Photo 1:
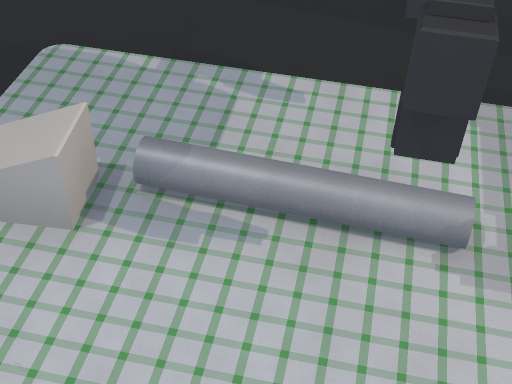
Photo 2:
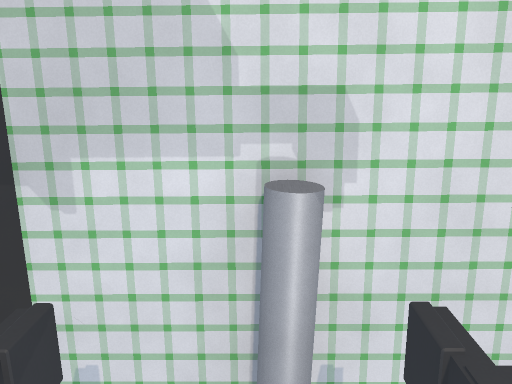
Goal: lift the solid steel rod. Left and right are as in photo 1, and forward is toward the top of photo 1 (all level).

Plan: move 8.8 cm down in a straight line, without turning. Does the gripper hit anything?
Yes
